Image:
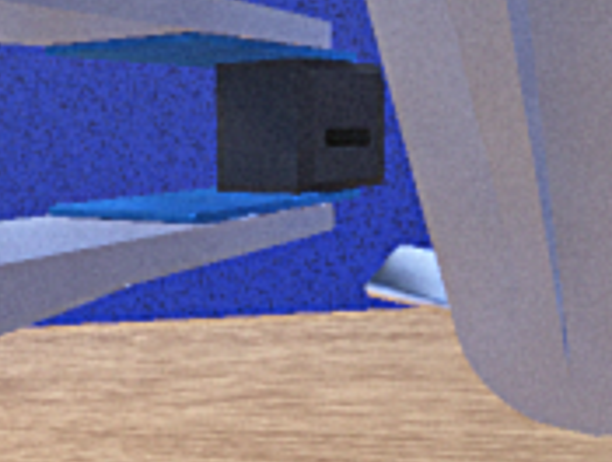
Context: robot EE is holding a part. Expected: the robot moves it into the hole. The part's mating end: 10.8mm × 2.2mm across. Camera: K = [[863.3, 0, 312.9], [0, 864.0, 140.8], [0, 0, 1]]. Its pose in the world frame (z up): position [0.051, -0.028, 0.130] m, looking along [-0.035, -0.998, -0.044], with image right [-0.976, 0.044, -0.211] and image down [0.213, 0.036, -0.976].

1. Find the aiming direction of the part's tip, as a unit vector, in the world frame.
[0.74, -0.63, 0.22]
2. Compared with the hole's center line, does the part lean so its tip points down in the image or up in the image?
up
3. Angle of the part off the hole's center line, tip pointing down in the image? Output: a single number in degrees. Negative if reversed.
-5
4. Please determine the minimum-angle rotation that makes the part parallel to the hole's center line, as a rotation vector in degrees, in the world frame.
[3, 4, 0]
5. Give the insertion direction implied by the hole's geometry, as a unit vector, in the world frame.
[0.76, -0.64, 0.14]
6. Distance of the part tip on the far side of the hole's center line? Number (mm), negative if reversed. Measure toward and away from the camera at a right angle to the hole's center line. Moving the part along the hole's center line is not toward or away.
6
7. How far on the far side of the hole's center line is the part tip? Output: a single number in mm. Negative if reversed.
6
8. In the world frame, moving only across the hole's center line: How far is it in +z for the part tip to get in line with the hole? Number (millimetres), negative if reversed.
19
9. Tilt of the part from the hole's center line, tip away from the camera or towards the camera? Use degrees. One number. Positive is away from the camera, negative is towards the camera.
-1
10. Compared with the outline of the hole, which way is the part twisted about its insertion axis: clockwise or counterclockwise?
It's twisted counterclockwise.
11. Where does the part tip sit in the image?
[385, 269]
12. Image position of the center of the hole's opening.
[348, 137]
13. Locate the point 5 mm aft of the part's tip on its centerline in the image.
[416, 276]
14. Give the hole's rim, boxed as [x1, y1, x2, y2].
[324, 126, 371, 149]
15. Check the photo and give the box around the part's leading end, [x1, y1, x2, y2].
[365, 244, 403, 296]
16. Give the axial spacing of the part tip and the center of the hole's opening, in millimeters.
3 mm
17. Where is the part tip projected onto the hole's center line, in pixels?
[365, 137]
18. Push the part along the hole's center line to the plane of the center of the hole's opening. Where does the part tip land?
[369, 268]
